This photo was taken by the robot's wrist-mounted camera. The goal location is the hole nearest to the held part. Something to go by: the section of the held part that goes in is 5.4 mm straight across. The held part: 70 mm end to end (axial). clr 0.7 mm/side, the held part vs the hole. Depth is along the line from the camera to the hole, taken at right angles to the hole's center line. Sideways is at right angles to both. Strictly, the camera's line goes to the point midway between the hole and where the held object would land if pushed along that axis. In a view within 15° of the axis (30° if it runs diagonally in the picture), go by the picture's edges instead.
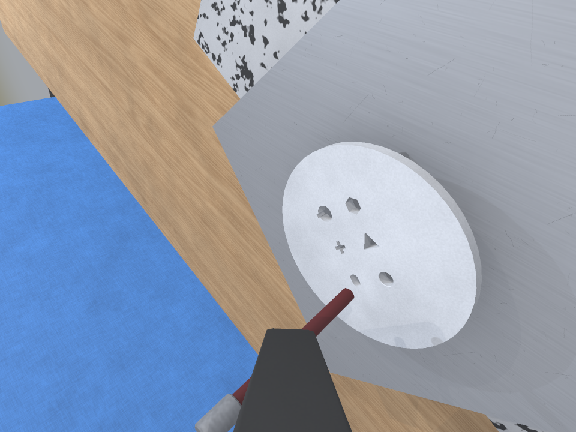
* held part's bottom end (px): [348, 293]
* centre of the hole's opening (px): [385, 279]
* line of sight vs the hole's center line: 47°
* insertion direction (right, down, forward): [0.70, -0.39, 0.60]
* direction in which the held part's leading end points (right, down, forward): [0.67, -0.42, 0.61]
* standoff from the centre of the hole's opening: 19 mm
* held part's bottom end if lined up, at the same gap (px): [360, 303]
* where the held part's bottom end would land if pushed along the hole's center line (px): [374, 271]
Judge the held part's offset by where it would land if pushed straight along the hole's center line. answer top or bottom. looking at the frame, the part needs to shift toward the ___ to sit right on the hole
bottom
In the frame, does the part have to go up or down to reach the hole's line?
It has to go down in the frame.
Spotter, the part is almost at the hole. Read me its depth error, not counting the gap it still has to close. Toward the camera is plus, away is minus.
-2 mm
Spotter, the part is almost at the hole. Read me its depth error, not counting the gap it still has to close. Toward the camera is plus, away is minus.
-2 mm
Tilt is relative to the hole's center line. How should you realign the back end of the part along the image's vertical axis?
Tilt it up
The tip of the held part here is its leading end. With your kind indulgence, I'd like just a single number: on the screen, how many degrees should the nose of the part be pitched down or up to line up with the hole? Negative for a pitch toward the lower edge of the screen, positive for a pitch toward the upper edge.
-2°
